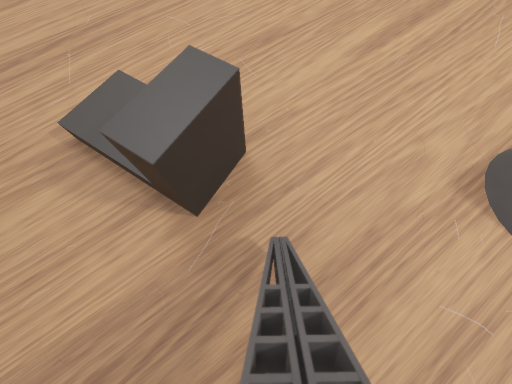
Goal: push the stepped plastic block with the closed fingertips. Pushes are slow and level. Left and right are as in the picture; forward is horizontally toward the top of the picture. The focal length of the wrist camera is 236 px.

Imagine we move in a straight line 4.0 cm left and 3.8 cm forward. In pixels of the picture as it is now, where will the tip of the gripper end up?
(198, 170)

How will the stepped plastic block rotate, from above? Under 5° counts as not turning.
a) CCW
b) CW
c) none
c

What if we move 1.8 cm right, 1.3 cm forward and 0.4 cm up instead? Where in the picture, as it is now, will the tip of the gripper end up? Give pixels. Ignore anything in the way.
(318, 215)

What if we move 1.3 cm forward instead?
(277, 217)
